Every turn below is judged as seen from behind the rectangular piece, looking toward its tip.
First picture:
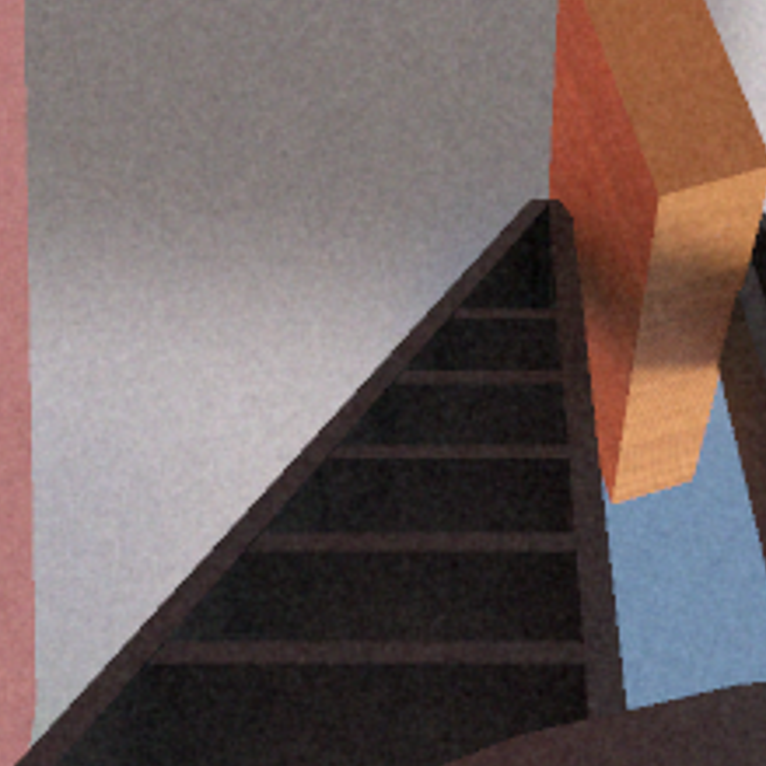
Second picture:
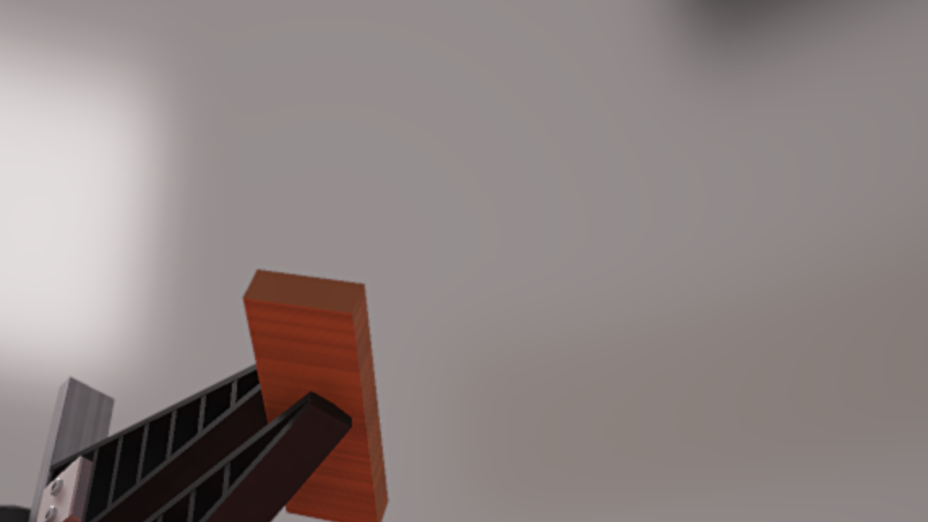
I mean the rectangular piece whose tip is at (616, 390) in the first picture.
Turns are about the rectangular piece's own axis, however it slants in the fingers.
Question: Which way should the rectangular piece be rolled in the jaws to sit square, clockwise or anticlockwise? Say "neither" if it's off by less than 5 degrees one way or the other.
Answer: clockwise

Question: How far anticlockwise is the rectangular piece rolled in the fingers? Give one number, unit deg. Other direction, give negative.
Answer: 17

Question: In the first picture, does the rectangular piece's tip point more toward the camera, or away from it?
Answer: away
